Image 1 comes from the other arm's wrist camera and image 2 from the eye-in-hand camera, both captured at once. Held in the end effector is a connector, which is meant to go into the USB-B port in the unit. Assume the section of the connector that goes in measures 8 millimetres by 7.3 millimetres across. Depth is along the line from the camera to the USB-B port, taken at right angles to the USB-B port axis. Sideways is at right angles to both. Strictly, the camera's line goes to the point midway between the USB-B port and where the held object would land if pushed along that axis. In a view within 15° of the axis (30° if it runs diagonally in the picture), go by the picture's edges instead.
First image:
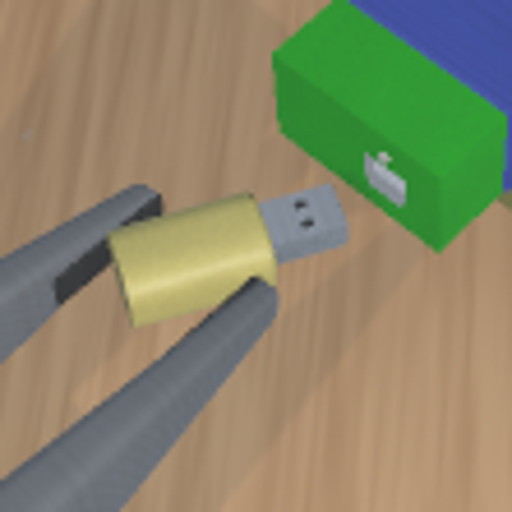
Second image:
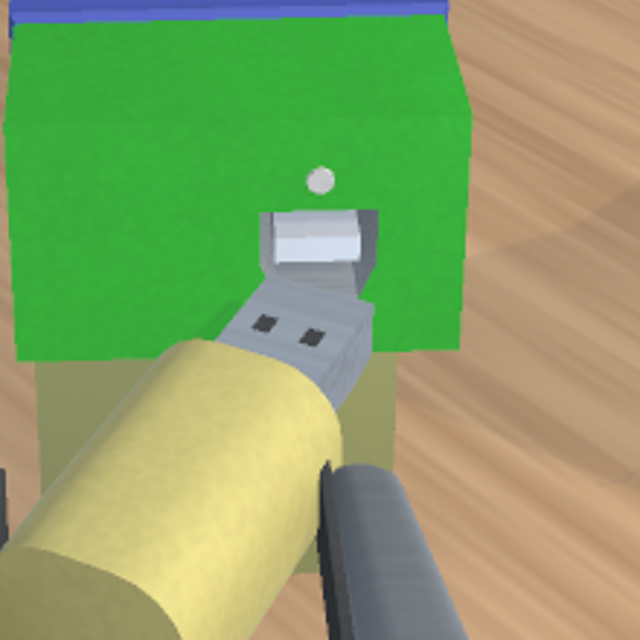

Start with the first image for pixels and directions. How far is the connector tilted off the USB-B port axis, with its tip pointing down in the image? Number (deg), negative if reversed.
27
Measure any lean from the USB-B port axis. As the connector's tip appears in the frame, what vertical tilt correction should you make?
Tip tilted up
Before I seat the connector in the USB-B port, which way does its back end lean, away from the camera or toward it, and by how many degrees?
Away from the camera, by 10 degrees.
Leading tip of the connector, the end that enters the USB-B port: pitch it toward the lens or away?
Away
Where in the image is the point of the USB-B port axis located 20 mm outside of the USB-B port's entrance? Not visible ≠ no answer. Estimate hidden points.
[294, 266]
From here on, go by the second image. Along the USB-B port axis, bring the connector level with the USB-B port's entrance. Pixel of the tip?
[310, 252]
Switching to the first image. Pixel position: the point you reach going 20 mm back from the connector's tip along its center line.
[211, 253]
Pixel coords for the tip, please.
[340, 216]
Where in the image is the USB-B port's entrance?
[385, 181]
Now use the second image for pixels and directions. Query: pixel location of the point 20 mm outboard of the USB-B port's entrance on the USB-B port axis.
[343, 435]
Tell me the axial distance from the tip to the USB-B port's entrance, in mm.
9.3
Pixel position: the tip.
[320, 330]
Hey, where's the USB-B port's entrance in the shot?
[318, 255]
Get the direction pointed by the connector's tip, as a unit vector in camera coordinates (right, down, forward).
[0.43, -0.35, 0.83]
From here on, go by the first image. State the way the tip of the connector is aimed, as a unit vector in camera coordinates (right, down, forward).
[0.94, -0.26, 0.23]
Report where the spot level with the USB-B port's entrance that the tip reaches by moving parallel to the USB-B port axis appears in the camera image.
[382, 178]
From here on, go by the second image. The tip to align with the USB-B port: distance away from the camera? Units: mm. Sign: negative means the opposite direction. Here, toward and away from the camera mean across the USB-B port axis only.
0.4
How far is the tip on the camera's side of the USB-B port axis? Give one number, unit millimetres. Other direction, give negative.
0.4
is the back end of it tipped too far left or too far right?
left
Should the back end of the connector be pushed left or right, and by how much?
Right, 28°
